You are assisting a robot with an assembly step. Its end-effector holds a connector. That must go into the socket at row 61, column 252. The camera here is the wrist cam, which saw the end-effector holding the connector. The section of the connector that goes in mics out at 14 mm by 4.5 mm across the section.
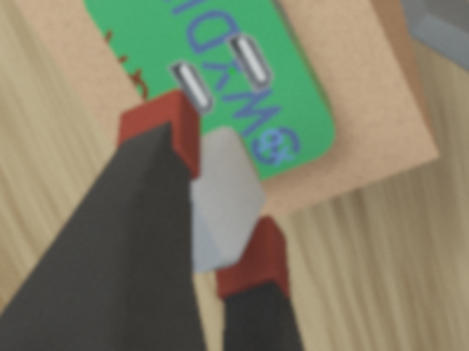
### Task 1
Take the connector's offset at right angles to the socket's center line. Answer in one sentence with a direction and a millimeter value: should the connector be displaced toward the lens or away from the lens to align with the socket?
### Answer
It should be displaced 6.7 mm toward the lens.

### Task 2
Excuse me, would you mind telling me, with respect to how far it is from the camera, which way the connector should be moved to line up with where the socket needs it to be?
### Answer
Nearer the camera

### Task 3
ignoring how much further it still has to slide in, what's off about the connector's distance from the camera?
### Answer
it's too far

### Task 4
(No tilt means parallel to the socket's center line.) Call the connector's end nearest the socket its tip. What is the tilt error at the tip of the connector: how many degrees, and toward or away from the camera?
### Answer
14° away from the camera

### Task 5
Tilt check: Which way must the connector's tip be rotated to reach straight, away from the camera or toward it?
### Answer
The tip must be rotated 14° toward the camera.

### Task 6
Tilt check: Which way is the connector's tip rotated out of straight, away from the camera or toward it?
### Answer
The tip is rotated 14° away from the camera.

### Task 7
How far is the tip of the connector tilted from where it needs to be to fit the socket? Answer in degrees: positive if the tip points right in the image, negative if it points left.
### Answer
+9°

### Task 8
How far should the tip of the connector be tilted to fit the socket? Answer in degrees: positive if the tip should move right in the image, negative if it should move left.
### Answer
-9°
